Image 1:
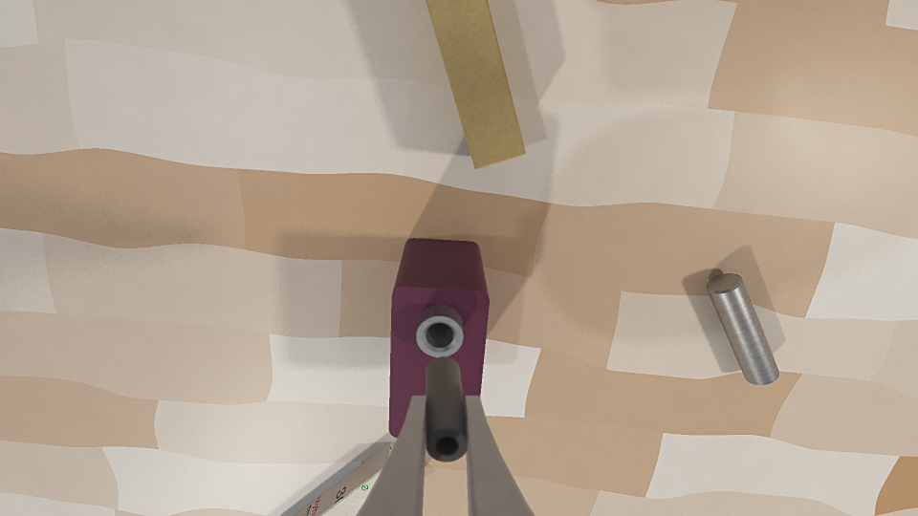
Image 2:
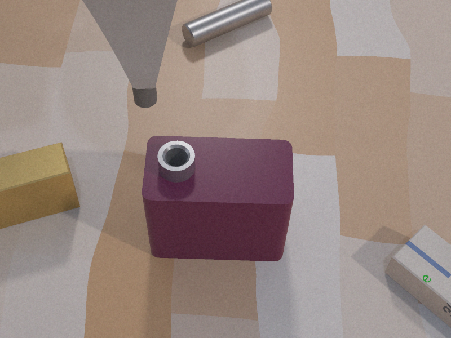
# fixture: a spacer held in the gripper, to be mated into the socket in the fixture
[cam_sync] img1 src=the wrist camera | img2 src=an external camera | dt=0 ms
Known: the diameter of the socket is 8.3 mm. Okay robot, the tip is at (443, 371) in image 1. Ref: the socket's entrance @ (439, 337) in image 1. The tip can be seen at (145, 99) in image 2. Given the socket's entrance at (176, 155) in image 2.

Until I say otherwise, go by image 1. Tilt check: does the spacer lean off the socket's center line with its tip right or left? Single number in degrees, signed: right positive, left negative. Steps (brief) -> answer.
Tip at (443, 371)
20 mm back along its center line: (446, 432)
If it were straight, that would be at (442, 433)
The difference has a component of 4.4 px right
At about 5.41 px/mm, that's 4.4 / 5.41 = 0.8 mm
Its rear end leans asin(0.8 / 20) = 2° that way, so its tip points left
Final answer: -2
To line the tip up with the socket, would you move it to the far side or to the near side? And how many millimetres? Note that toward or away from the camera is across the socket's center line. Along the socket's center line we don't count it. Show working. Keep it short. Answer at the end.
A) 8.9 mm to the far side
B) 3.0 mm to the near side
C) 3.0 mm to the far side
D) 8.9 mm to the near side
Image 1: tip at (443, 371), socket at (439, 337)
Image 2: tip at (145, 99), socket at (176, 155)
Let g be the gap along the axis, d the offset away from image 1's camera, and s the offset to the right in image 1
s ≈ 1.0 mm
In image 1 it looks 7.5 mm out along the axis: 0.5 g + 0.87 d - 0.01 s = 7.5
In image 2 it looks 19.1 mm out along the axis: 0.58 g - 0.07 d + 0.81 s = 19.1
Solving: g = 30.5 mm, d = -8.9 mm
Final answer: A
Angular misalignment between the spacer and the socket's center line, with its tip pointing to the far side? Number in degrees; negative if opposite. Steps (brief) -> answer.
Tip at (443, 371)
20 mm back along its center line: (446, 432)
If it were straight, that would be at (442, 433)
The difference has a component of 0.6 px to the near side
At about 4.4 px/mm, that's 0.6 / 4.4 = 0.1 mm
Its rear end leans asin(0.1 / 20) = 0° that way
Final answer: 0
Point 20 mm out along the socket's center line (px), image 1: (438, 377)
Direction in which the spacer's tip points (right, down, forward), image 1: [-0.05, -0.33, 0.94]
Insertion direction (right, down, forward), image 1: [-0.01, -0.34, 0.94]
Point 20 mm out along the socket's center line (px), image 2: (173, 121)
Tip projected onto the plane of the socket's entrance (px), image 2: (152, 153)
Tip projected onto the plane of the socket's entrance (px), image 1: (443, 309)
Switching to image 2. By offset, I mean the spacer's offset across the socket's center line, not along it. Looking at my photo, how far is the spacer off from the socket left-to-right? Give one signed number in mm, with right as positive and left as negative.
-8.6 mm
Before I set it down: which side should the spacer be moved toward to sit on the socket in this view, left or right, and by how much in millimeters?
Right, 8.6 millimeters
